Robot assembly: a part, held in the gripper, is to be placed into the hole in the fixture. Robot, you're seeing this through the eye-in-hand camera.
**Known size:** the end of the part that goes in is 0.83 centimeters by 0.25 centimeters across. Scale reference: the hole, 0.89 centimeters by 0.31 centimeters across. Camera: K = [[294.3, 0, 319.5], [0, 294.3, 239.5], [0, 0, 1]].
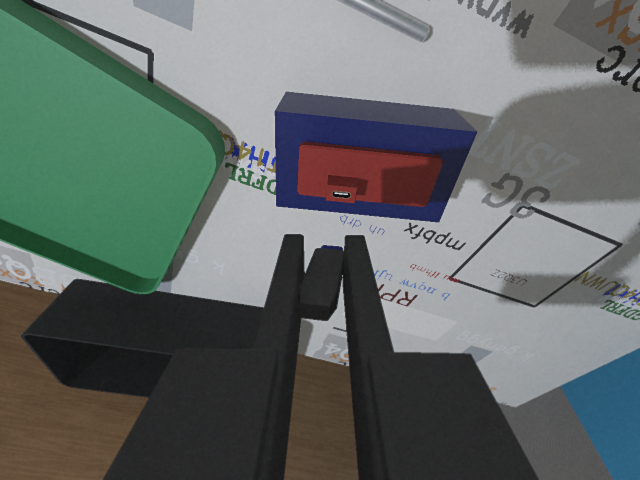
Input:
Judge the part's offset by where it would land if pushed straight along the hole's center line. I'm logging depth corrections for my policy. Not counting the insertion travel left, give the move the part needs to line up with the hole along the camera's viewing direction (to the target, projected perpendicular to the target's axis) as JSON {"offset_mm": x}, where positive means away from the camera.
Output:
{"offset_mm": 4.3}
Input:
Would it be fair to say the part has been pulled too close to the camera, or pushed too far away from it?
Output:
pulled
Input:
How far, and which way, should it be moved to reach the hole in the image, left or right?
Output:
3.6 mm right
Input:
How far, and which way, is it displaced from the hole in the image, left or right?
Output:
3.6 mm left
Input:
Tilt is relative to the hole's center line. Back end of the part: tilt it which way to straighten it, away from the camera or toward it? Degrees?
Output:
Away from the camera, 17°
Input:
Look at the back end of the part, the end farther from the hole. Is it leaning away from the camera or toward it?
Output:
Toward it
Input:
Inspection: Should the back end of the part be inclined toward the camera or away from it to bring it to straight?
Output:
The back end should be inclined 17° away from the camera.
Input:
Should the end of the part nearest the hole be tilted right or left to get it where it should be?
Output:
left
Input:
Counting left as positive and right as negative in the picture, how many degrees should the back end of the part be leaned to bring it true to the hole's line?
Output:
-5°
